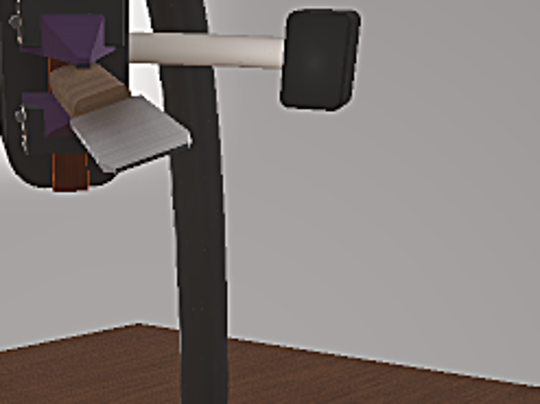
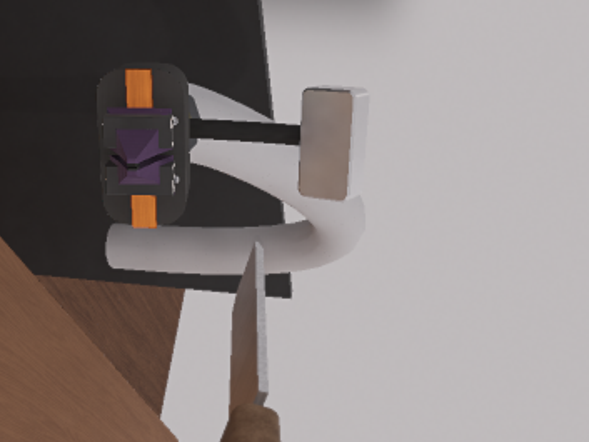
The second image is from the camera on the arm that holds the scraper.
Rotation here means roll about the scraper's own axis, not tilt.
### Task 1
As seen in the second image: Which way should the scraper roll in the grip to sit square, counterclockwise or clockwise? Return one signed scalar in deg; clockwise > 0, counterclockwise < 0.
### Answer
-18
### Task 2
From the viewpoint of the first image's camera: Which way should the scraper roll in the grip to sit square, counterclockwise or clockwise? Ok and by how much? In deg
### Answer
clockwise, 18 degrees
